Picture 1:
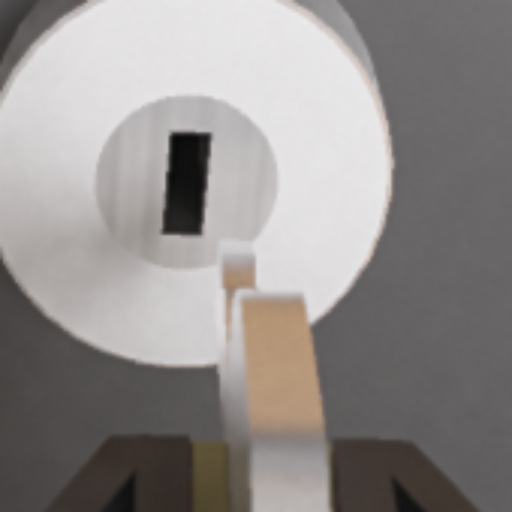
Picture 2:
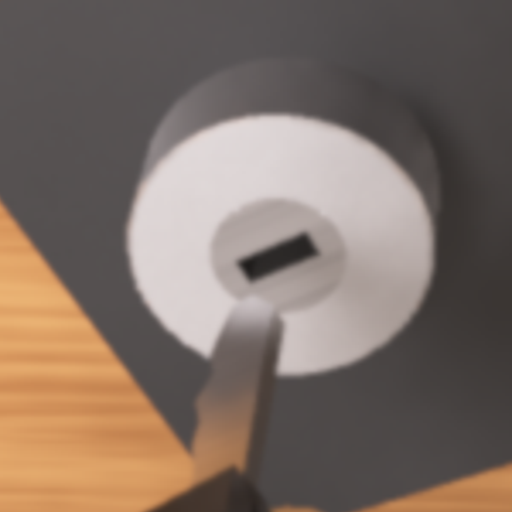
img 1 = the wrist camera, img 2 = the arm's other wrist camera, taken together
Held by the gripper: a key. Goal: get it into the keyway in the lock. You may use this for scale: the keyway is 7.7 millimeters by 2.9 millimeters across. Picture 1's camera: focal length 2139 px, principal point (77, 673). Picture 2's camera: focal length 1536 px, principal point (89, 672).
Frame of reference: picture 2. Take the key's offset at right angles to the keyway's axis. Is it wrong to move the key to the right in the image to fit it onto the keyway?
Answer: No
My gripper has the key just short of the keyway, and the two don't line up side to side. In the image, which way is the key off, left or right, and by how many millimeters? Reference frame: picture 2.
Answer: Left, 2 mm
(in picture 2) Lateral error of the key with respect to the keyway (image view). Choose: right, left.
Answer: Left
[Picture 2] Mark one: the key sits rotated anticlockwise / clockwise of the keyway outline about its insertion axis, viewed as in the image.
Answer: anticlockwise
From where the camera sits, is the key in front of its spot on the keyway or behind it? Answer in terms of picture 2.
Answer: in front
